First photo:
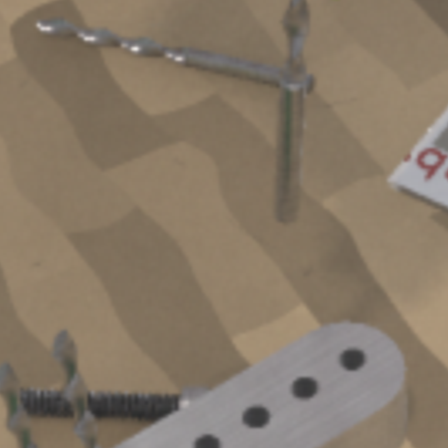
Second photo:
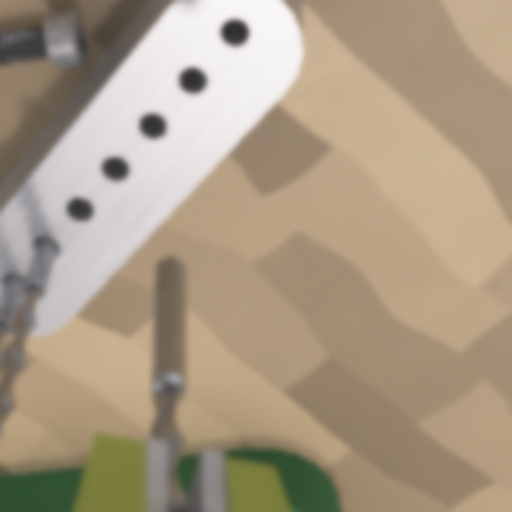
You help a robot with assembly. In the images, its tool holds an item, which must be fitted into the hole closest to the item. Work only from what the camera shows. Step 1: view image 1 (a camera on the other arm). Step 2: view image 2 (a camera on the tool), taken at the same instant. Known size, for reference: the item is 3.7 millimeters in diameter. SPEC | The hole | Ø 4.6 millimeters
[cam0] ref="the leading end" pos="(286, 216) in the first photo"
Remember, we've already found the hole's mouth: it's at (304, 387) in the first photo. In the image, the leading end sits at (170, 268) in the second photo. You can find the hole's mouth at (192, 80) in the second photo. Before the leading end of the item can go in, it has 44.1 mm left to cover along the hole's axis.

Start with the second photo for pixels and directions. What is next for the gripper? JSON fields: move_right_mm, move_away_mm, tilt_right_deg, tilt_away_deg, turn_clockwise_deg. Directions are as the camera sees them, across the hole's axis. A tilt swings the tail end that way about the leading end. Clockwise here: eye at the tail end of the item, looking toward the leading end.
{"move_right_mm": -1.0, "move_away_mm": -1.3, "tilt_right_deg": -4, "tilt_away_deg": 7, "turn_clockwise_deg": 0}
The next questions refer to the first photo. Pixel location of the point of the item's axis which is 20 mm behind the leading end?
(291, 111)
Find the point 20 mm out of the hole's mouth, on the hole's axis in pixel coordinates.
(295, 311)
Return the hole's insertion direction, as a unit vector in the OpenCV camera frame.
[0.06, 0.57, 0.82]
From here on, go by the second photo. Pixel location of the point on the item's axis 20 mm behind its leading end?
(169, 360)
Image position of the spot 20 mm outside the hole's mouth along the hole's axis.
(181, 153)
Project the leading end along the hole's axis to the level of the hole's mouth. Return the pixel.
(198, 90)
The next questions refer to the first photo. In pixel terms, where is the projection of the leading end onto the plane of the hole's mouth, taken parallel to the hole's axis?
(306, 395)
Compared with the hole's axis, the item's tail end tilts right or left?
Right
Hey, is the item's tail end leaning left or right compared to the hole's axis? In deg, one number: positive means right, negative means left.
+7
